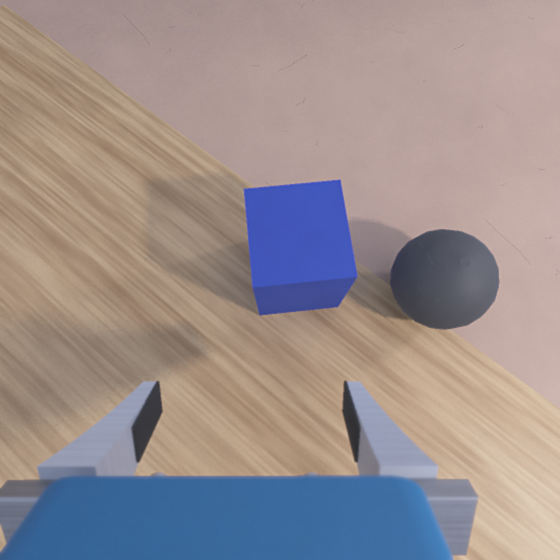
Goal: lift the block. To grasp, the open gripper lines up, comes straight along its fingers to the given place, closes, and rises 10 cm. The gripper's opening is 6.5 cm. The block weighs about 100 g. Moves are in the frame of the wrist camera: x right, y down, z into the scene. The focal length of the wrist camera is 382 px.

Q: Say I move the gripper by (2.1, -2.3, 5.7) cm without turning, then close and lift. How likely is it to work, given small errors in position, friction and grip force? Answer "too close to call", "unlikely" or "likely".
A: unlikely

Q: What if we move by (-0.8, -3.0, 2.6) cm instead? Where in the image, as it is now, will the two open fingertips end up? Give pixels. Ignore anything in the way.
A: (162, 307) and (315, 307)

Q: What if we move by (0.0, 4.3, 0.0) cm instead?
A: (161, 517) and (342, 517)
